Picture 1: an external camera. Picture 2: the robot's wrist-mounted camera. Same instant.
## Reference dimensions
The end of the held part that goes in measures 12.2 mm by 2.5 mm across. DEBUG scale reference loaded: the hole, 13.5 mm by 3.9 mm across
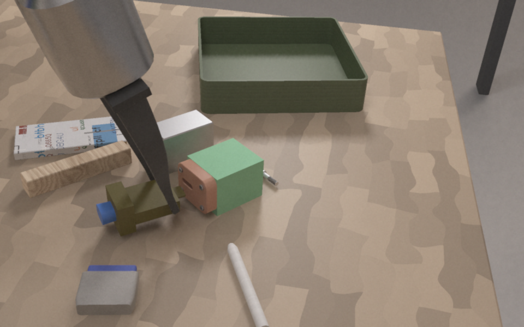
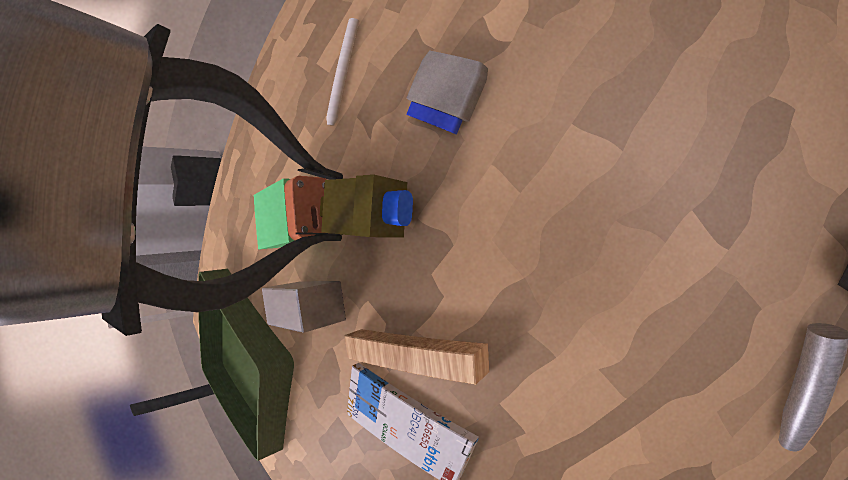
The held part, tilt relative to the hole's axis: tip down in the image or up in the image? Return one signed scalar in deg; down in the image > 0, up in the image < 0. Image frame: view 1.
7
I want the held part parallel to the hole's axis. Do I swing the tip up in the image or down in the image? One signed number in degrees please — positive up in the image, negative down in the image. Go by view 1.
7
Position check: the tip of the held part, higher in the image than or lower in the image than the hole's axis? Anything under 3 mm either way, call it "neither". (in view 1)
Lower
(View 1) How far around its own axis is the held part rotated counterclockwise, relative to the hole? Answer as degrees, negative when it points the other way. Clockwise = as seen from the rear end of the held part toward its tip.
-3
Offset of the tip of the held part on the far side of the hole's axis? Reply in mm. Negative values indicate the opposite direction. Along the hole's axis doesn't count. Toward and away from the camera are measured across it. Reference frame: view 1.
-3
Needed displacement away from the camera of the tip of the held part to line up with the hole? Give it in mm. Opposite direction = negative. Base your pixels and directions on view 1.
3
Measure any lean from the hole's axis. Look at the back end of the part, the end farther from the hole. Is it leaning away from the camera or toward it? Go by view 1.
Away
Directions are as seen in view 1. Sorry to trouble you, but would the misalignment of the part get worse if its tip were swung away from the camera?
No
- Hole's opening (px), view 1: (187, 183)
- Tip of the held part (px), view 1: (182, 191)
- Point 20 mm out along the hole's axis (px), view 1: (164, 193)
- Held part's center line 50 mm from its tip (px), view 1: (117, 209)
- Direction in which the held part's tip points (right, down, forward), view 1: [0.88, -0.25, 0.40]
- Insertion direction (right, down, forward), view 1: [0.77, -0.33, 0.54]
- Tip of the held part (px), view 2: (321, 206)
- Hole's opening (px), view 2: (315, 217)
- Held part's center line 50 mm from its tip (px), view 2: (384, 207)
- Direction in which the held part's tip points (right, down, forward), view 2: [-0.82, -0.08, 0.56]
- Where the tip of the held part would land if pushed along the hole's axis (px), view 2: (314, 209)
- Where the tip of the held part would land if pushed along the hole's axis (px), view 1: (190, 187)
